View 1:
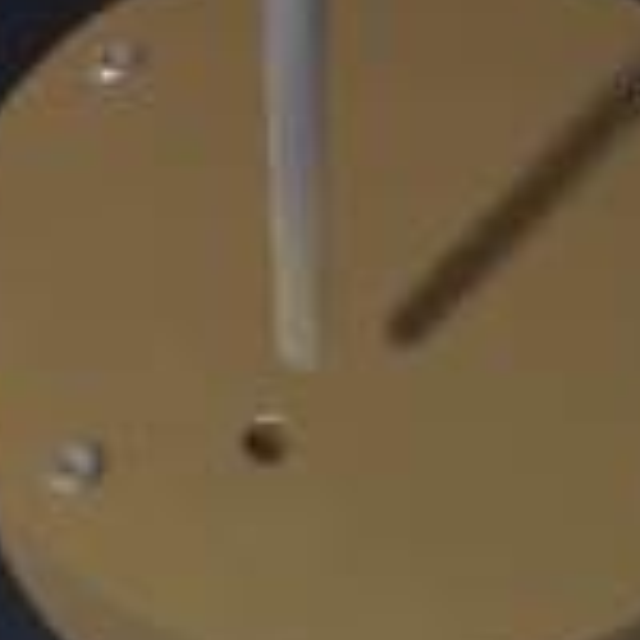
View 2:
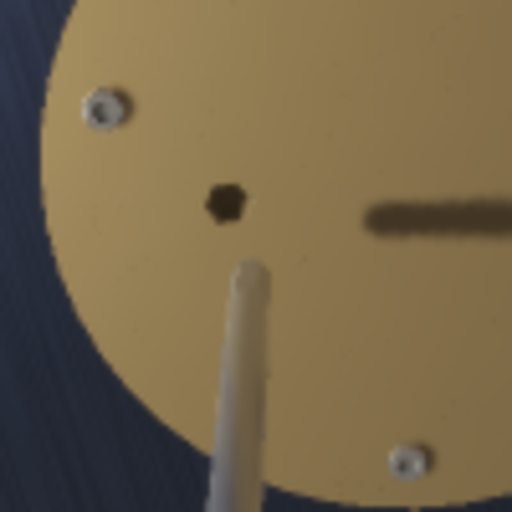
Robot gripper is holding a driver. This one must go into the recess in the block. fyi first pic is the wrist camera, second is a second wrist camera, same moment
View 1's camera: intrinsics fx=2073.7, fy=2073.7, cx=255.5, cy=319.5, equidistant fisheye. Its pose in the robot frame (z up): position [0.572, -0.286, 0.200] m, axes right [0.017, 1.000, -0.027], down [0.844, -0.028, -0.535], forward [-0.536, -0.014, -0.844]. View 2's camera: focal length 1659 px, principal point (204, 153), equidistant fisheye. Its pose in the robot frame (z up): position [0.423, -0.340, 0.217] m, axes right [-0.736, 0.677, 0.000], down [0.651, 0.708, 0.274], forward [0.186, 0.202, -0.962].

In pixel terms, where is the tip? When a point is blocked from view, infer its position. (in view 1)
(303, 348)
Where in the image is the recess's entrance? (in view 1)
(267, 440)
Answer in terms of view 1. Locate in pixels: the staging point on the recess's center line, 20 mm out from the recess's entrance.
(263, 340)
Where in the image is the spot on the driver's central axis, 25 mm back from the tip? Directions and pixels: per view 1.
(301, 216)
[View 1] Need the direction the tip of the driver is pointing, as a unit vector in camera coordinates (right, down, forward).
[0.03, 0.48, 0.88]
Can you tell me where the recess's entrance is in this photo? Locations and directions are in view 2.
(229, 203)
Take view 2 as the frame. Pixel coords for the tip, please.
(251, 274)
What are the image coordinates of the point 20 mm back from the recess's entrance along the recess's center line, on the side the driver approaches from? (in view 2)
(231, 254)
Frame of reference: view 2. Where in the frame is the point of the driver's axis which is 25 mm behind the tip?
(245, 363)
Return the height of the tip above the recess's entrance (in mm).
18.8
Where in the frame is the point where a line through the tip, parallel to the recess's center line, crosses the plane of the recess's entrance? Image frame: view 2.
(247, 226)
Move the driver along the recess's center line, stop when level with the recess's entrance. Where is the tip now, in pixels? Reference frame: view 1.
(304, 441)
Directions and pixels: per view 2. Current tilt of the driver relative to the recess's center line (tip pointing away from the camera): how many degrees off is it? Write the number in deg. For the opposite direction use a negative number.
-2
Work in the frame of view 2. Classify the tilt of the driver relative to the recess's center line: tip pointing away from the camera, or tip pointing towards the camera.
Towards
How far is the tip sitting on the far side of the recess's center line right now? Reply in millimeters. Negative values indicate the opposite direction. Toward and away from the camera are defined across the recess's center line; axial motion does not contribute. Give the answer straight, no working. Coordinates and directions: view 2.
3.3
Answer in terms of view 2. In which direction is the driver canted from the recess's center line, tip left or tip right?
Right
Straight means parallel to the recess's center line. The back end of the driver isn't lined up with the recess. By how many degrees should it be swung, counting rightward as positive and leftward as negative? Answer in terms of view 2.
+3°
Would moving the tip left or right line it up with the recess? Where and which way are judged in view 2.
Left
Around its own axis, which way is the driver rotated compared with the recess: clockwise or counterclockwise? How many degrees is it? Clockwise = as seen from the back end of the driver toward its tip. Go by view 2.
Can't tell exactly from this view: probably between 15° clockwise and 19° counterclockwise. A closer look or another angle would help.
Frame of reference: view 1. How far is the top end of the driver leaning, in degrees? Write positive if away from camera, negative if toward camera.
-4°
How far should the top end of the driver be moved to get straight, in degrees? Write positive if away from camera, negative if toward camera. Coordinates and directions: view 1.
+4°
